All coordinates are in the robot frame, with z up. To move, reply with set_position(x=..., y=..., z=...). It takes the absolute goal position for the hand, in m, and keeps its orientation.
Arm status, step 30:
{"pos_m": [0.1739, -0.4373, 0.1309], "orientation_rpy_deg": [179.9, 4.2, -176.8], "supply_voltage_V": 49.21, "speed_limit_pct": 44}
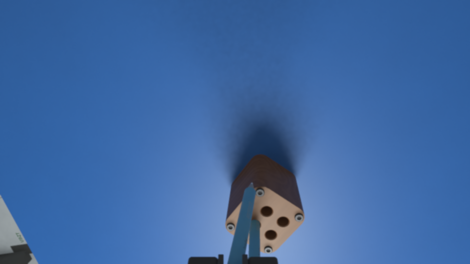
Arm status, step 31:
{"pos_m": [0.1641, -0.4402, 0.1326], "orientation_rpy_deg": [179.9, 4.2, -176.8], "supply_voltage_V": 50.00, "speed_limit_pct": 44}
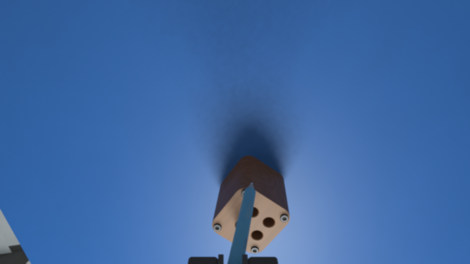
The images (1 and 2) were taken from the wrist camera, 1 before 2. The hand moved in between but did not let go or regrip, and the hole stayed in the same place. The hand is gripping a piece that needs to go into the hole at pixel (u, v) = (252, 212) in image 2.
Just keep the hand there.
set_position(x=0.1641, y=-0.4402, z=0.1326)
